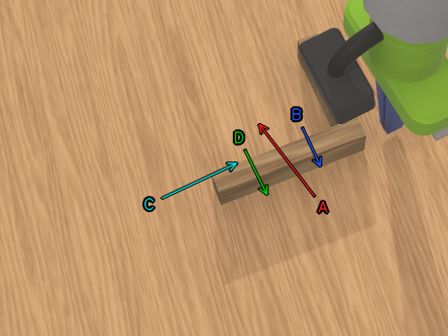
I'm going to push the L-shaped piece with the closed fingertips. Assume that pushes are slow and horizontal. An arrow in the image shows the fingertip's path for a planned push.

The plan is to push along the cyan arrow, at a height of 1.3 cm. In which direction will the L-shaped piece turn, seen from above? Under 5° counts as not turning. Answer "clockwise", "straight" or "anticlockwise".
straight
